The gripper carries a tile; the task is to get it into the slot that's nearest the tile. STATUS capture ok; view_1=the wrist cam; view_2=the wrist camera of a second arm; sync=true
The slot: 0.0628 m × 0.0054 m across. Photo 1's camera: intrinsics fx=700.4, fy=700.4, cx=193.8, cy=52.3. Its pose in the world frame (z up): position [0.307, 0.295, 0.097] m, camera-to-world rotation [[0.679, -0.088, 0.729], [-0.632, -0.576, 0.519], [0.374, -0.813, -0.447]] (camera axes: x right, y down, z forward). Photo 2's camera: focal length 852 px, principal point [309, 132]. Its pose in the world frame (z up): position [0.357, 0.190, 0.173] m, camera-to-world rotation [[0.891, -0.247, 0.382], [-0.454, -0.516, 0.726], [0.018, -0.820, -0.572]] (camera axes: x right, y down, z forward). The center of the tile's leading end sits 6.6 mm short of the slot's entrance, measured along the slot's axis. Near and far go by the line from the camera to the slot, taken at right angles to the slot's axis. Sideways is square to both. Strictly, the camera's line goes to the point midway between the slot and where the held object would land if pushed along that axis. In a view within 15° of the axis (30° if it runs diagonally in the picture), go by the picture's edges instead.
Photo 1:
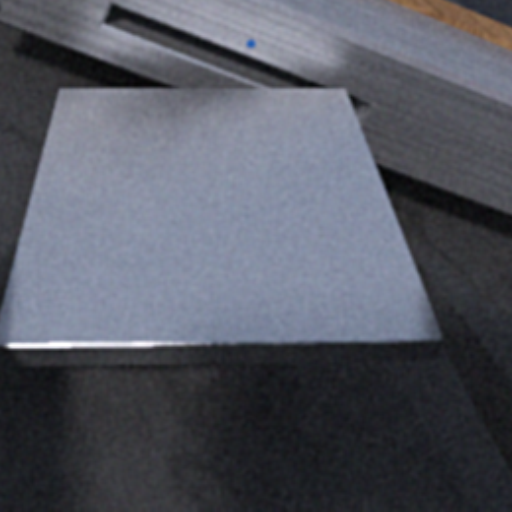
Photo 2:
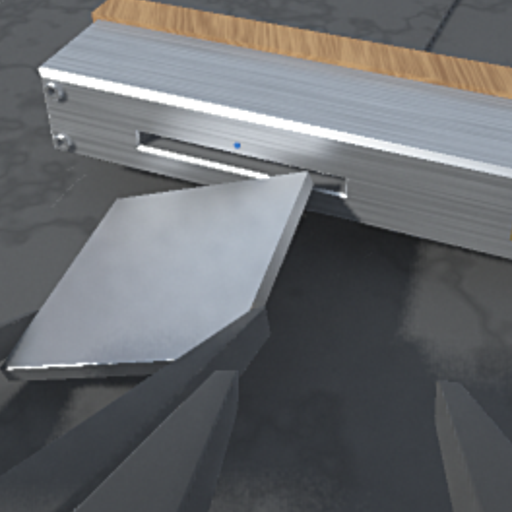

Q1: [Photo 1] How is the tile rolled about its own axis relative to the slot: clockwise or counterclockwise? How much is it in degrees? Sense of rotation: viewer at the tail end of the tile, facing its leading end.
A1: 21.2° counterclockwise
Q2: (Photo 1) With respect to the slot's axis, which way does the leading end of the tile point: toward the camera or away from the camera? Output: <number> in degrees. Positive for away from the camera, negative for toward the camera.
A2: -2.0
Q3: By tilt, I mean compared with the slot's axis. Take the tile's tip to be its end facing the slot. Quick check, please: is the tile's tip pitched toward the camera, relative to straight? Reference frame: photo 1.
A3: Yes
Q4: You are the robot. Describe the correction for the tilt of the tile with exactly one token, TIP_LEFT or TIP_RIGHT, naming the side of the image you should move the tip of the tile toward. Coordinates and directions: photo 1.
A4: TIP_RIGHT
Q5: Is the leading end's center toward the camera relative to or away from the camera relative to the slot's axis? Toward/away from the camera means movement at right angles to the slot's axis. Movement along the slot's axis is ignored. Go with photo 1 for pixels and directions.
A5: away
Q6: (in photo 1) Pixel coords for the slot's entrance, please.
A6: [239, 66]
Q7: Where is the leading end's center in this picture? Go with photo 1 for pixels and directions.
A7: [202, 96]
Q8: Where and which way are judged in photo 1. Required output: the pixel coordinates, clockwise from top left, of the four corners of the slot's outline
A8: [111, 4], [371, 105], [359, 123], [103, 25]
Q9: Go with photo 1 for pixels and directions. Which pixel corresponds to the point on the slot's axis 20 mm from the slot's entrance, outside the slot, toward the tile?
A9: [239, 114]
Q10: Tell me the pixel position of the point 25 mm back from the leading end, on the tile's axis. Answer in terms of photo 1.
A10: [207, 170]
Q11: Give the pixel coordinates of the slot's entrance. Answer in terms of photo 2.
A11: [238, 163]
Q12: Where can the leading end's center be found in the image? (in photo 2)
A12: [210, 191]
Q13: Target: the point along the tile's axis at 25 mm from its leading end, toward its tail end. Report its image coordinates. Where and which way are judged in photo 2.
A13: [178, 250]
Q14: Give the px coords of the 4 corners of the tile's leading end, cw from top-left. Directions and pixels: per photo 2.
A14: [117, 198], [308, 170], [313, 183], [123, 210]
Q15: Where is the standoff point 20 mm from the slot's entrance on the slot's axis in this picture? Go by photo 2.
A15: [207, 205]
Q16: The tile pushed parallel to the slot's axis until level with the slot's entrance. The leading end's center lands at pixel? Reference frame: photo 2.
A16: [220, 178]
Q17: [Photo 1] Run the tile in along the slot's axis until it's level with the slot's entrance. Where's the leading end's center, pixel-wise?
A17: [204, 81]
